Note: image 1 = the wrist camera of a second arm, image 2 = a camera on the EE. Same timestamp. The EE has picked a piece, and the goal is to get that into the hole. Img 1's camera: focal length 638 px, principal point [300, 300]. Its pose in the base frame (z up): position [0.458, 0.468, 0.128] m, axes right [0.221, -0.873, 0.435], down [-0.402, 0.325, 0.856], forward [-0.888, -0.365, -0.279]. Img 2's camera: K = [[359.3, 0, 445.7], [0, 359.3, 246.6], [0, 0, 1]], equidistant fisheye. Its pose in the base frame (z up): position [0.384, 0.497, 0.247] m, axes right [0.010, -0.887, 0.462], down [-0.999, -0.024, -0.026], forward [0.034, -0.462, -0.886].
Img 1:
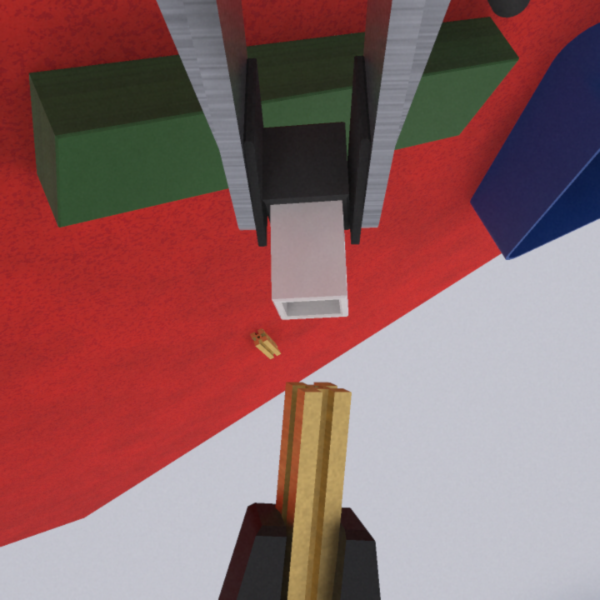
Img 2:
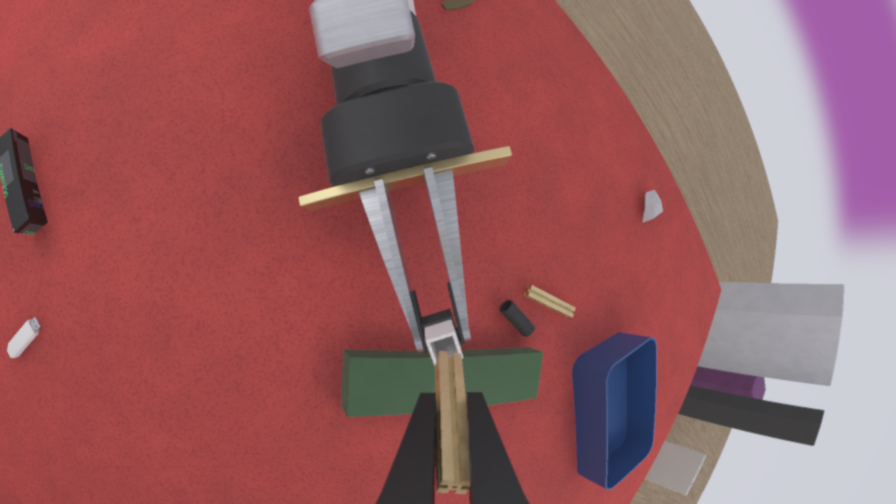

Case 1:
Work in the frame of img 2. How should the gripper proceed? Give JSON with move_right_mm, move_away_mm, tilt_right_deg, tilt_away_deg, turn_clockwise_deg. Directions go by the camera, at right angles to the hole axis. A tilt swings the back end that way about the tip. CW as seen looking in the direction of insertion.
{"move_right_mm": -0.6, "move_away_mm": 1.4, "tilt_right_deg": 6, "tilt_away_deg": -20, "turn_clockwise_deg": -29}

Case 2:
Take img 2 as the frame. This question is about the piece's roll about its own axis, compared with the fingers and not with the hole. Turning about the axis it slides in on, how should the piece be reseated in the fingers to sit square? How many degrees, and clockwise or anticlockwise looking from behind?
13 degrees anticlockwise

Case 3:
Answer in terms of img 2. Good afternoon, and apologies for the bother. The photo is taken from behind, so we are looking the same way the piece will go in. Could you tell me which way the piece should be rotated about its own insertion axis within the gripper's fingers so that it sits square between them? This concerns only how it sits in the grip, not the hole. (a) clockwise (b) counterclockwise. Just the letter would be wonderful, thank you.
b

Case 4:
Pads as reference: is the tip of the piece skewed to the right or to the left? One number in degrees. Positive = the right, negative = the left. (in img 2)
-2
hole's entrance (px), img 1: [312, 309]
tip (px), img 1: [318, 386]
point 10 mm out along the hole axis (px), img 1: [313, 356]
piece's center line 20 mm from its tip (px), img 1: [309, 484]
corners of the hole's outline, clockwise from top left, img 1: [280, 303], [338, 300], [340, 315], [287, 317]
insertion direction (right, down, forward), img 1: [-0.03, -0.96, 0.29]
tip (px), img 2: [447, 360]
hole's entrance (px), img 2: [444, 349]
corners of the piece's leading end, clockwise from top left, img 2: [439, 350], [461, 353], [456, 369], [434, 366]
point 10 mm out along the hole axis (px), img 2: [446, 357]
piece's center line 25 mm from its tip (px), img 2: [450, 402]
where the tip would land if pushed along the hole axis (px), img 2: [445, 347]
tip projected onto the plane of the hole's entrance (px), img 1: [315, 307]

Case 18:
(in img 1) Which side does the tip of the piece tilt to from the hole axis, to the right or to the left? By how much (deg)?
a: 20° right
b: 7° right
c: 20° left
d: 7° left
b

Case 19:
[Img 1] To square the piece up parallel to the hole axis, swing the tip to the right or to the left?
left

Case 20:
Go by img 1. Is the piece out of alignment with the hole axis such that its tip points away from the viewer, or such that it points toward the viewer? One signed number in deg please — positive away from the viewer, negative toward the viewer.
-19

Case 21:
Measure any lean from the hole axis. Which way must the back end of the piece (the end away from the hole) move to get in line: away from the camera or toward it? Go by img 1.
Toward it
